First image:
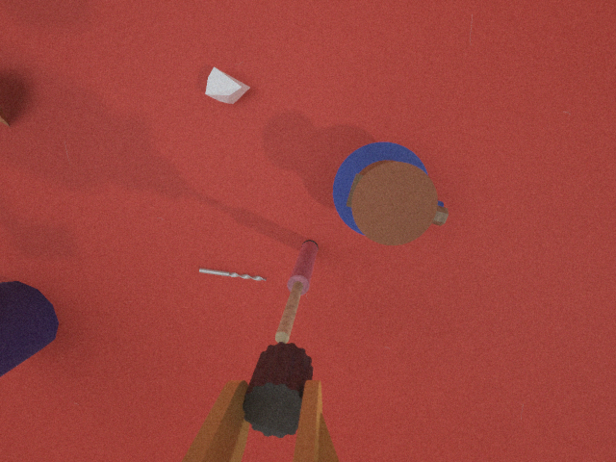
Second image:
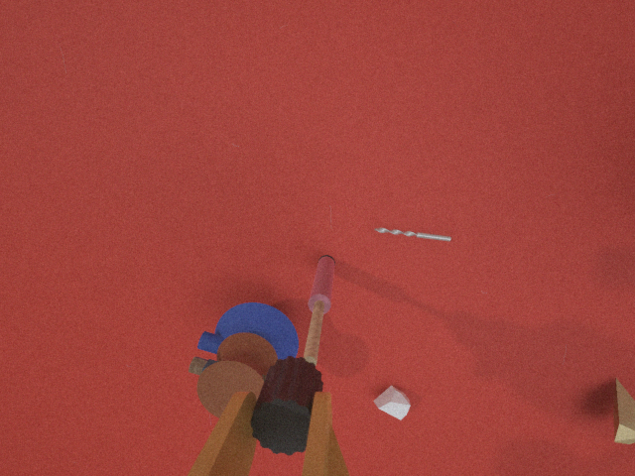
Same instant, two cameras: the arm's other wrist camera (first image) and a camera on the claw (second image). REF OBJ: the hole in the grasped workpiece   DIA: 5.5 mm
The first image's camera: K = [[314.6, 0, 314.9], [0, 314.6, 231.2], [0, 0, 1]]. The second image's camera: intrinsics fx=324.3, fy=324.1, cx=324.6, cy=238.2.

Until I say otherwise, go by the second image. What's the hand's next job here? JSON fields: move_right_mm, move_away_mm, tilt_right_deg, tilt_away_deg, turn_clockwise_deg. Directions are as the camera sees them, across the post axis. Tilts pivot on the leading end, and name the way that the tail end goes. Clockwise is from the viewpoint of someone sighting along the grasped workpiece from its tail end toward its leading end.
{"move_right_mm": 3.7, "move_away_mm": 1.4, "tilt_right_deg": 0, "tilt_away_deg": 0, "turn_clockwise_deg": 0}
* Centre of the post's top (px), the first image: (282, 338)
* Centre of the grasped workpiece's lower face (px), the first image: (285, 366)
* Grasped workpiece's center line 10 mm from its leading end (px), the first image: (280, 388)
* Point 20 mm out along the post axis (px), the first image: (270, 375)
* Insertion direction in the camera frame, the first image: [0.08, -0.25, 0.97]
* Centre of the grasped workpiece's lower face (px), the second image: (294, 380)
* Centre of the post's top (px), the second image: (309, 362)
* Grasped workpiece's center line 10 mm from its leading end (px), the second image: (289, 403)
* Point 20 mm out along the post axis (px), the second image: (302, 403)
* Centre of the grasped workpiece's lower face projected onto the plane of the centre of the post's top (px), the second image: (300, 357)
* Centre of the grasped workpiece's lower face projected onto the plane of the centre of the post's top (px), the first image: (291, 343)
